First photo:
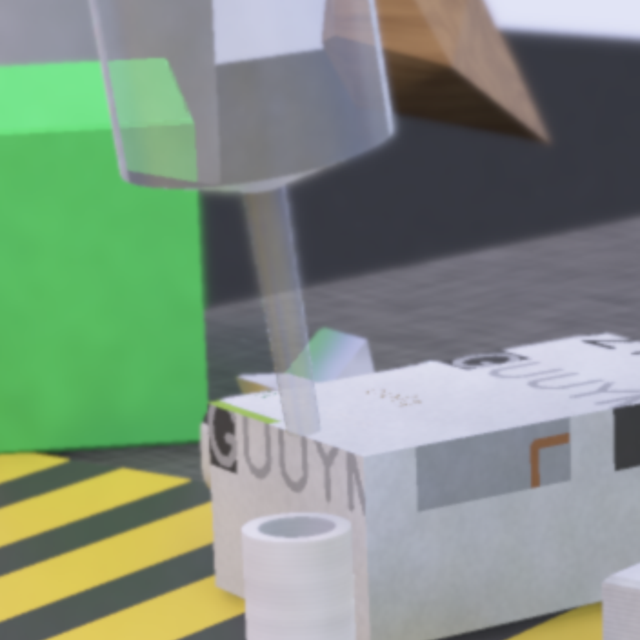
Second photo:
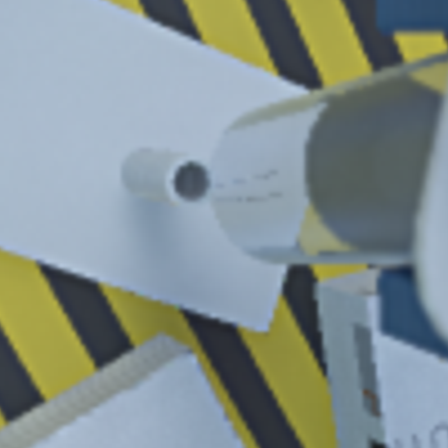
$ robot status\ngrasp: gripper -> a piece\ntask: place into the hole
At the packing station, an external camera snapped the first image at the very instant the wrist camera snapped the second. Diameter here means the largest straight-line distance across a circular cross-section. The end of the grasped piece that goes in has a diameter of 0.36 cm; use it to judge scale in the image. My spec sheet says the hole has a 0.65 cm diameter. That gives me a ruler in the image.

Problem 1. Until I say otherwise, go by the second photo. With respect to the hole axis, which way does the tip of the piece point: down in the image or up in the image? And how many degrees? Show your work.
Tip at [215, 193]
50 mm back along its center line: [379, 169]
If it were straight, that would be at [385, 226]
The difference has a component of 54.8 px up in the image
At about 8.39 px/mm, that's 54.8 / 8.39 = 6.5 mm
Its tail end leans asin(6.5 / 50) = 7° that way, so its tip points down in the image
=> 7 degrees down
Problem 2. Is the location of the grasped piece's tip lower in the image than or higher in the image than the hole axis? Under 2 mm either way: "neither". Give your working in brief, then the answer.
Tip at [215, 193], hole at [191, 181]
Gap along the axis ≈ 7.8 mm
Pushed straight in, it lands at [196, 190]
Its miss has a component of 7.2 px down in the image
Scale that way ≈ 6.04 px/mm
Offset = 7.2 / 6.04 = 1.2 mm
=> neither
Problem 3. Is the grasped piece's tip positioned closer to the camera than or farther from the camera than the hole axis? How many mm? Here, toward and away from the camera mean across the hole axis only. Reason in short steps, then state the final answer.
The second photo: tip at [215, 193], hole at [191, 181]
The first photo: tip at [303, 431], hole at [296, 527]
Let g be the gap along the axis, d the offset away from the second photo's camera, and s the offset downward in the second photo
s ≈ 1.2 mm
In the second photo it looks 4.1 mm out along the axis: 0.39 g + 0.92 d - 0.01 s = 4.1
In the first photo it looks 7.9 mm out along the axis: 0.96 g + 0.26 d + 0.05 s = 7.9
Solving: g = 7.9 mm, d = 1.1 mm
=> 1.1 mm farther
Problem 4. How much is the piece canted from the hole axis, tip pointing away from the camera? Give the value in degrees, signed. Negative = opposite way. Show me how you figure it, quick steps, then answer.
Tip at [215, 193]
50 mm back along its center line: [379, 169]
If it were straight, that would be at [385, 226]
The difference has a component of 13.5 px closer to the camera
At about 7.08 px/mm, that's 13.5 / 7.08 = 1.9 mm
Its tail end leans asin(1.9 / 50) = 2° that way, so its tip points farther from the camera
=> 2
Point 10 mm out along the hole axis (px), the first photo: [291, 409]
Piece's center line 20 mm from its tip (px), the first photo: [265, 198]
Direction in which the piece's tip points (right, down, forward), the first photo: [0.17, 0.95, 0.27]
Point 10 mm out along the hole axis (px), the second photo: [215, 186]
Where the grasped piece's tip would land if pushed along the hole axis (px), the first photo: [307, 522]
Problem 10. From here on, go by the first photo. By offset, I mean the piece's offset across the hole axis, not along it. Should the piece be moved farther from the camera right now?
No
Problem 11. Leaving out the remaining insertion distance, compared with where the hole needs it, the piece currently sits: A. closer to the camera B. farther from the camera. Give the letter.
B
